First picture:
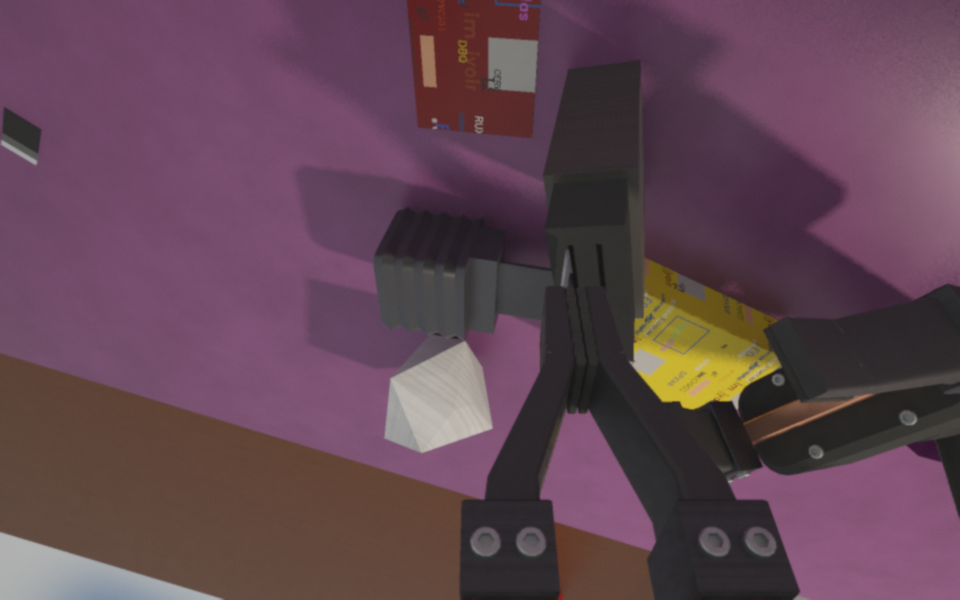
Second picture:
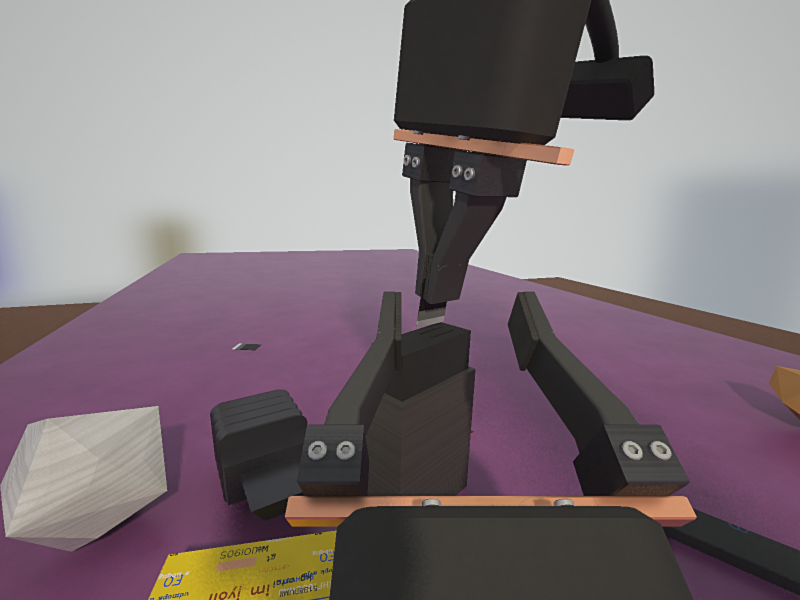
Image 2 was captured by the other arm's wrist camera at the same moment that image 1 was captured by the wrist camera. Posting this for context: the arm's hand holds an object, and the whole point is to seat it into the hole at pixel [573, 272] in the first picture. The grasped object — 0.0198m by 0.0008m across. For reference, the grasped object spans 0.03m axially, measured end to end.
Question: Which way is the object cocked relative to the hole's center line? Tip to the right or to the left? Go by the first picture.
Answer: Left
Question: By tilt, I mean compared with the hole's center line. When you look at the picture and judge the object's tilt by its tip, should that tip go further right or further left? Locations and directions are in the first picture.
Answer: The tip should go further right.
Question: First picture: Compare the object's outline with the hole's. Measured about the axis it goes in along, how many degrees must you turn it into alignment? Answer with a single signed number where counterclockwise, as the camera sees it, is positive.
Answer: +12.5 degrees
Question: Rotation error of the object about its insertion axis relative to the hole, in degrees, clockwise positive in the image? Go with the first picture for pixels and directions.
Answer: +12.5
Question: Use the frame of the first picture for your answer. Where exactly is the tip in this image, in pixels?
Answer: [563, 274]
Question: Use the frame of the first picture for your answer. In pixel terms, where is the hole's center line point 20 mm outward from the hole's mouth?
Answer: [567, 318]
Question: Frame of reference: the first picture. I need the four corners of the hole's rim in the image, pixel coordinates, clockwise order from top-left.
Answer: [567, 245], [572, 245], [579, 297], [574, 297]
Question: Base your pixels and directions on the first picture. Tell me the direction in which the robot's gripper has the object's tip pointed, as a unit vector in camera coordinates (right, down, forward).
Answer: [0.00, -0.71, 0.70]
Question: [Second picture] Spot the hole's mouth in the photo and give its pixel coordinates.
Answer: [431, 330]
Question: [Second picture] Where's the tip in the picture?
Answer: [430, 324]
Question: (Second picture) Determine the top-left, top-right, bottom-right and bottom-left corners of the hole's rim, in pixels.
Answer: [418, 333], [441, 326], [443, 326], [420, 334]
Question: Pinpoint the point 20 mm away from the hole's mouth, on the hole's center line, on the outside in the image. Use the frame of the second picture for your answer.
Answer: [432, 296]
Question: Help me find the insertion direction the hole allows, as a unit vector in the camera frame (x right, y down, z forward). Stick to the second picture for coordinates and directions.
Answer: [-0.02, 0.97, 0.24]
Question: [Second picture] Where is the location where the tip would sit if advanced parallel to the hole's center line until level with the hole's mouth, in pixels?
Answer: [429, 328]
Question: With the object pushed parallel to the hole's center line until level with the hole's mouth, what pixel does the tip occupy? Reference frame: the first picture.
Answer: [564, 268]
